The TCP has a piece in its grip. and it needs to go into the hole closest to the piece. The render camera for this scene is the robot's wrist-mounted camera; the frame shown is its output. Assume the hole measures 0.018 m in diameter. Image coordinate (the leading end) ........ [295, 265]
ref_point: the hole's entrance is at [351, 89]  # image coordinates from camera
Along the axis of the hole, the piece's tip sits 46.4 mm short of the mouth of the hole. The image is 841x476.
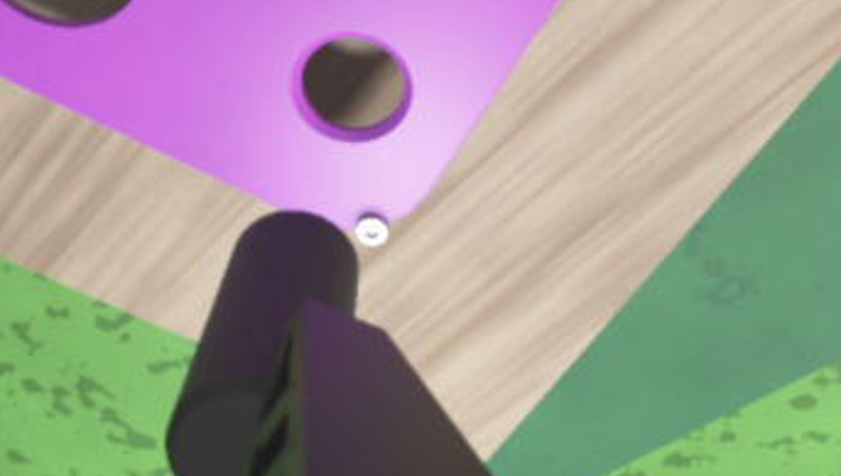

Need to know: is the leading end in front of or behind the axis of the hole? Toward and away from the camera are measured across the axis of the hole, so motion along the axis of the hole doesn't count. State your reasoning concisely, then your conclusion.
Leading end at [295, 265], hole at [351, 89]
Gap along the axis ≈ 46.4 mm
Pushed straight in, it lands at [333, 105]
Its miss has a component of 19.2 px away from the viewer
Scale that way ≈ 5.17 px/mm
Offset = 19.2 / 5.17 = 3.7 mm
=> behind

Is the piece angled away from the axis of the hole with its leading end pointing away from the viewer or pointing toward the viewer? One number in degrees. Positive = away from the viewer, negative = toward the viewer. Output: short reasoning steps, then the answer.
Leading end at [295, 265]
20 mm back along its center line: [278, 339]
If it were straight, that would be at [272, 364]
The difference has a component of 23.7 px toward the viewer
At about 6.26 px/mm, that's 23.7 / 6.26 = 3.8 mm
Its back end leans asin(3.8 / 20) = 11° that way, so its leading end points away from the viewer
=> 11

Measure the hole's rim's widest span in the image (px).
105

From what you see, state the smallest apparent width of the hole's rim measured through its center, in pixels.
93

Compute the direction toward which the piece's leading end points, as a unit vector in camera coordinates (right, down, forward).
[0.04, -0.40, 0.92]
